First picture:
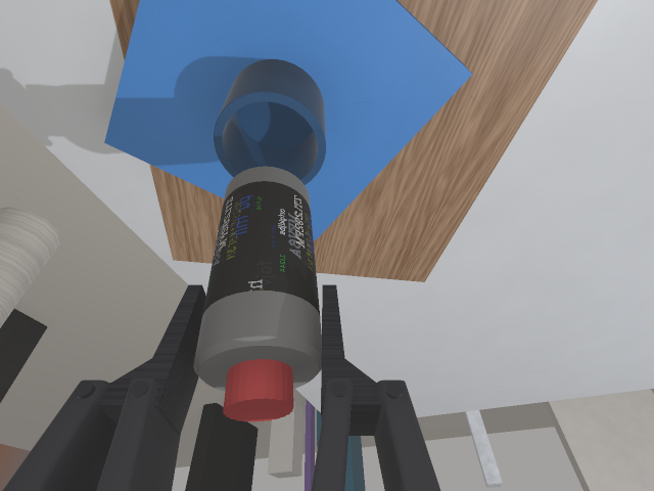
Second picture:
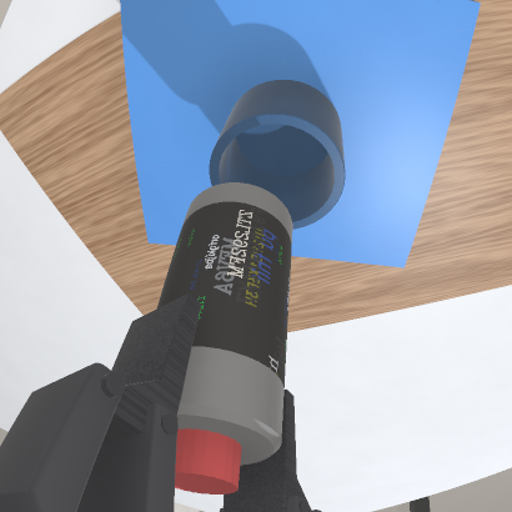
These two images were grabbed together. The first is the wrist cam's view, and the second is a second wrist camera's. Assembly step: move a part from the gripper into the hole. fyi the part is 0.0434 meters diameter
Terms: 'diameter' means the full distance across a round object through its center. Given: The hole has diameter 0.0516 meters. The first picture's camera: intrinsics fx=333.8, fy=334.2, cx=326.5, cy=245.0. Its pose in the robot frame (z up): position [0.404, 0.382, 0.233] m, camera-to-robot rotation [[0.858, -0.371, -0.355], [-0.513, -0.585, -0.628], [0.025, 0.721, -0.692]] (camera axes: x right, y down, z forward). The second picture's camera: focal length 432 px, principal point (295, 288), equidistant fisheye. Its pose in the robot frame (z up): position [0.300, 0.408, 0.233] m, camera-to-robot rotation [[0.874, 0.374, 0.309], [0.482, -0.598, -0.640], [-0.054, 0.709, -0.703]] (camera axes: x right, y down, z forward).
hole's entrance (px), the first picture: (270, 148)
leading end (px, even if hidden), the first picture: (268, 199)
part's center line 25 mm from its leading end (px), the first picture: (266, 233)
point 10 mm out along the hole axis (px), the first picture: (268, 158)
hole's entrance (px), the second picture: (276, 177)
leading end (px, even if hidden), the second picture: (239, 223)
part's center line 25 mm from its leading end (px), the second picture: (231, 267)
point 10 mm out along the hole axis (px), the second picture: (274, 188)
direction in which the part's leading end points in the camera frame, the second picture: [0.03, -0.75, 0.66]
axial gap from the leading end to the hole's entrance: 26 mm
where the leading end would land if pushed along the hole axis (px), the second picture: (248, 189)
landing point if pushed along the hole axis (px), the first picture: (272, 171)
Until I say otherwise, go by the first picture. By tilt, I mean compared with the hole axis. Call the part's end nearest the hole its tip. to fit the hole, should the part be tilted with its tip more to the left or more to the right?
right
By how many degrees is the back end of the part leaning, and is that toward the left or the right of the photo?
4°, toward the right.
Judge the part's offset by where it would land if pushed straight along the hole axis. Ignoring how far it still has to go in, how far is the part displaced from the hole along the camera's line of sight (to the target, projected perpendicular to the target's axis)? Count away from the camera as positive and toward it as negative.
+14 mm
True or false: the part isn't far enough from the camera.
False
